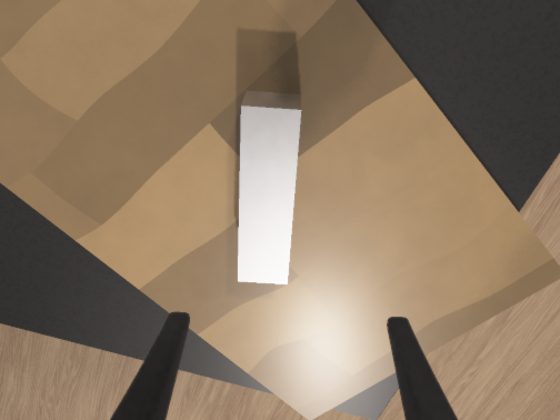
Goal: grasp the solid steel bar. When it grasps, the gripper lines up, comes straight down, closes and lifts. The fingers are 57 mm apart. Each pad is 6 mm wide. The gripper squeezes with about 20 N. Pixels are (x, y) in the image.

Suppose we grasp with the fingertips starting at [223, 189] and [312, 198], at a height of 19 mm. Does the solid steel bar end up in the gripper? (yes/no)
yes
